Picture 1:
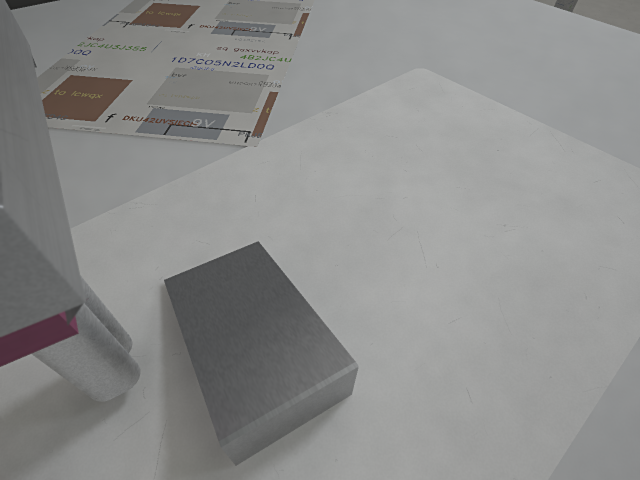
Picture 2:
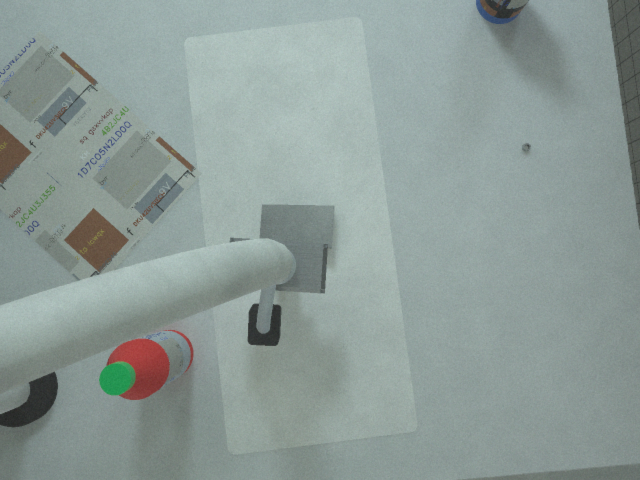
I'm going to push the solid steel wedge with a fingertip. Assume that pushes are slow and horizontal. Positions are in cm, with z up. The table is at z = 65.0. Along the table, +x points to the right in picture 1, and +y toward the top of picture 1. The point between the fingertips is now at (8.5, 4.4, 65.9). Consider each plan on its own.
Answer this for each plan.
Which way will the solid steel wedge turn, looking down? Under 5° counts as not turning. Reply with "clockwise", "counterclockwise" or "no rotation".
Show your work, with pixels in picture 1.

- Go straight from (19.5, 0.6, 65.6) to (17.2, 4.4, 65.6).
Center of mass: (258, 346)
Path: (383, 473) to (321, 368)
Looking along the push, its line passes 2.0 cm right of the center of mass.
Pushing on the right turns it counterclockwise.
Answer: counterclockwise

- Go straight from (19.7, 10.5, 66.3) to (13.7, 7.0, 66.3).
Center of mass: (258, 346)
Path: (369, 247) to (243, 306)
Looking along the push, its line passes 2.0 cm right of the center of mass.
Pushing on the right turns it counterclockwise.
Answer: counterclockwise

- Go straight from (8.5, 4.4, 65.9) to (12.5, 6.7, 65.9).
Center of mass: (258, 346)
Path: (112, 366) to (217, 317)
Looking along the push, its line passes 2.3 cm left of the center of mass.
Pushing on the left turns it clockwise.
Answer: clockwise

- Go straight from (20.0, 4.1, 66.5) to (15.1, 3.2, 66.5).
Center of mass: (258, 346)
Path: (390, 367) to (266, 390)
Looking along the push, its line passes 2.1 cm left of the center of mass.
Pushing on the left turns it clockwise.
Answer: clockwise

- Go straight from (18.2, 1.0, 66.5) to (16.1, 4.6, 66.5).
Center of mass: (258, 346)
Path: (350, 454) to (295, 355)
Looking along the push, its line passes 1.1 cm right of the center of mass.
Pushing on the right turns it counterclockwise.
Answer: counterclockwise
